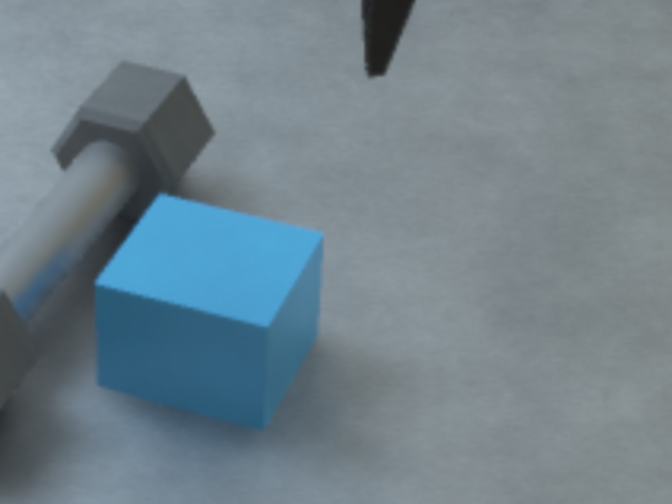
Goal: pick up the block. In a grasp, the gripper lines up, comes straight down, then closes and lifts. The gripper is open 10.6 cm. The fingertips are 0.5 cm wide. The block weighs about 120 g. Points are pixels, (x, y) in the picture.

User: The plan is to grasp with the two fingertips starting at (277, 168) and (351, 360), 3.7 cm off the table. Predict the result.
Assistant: It slips out as the fingers close.
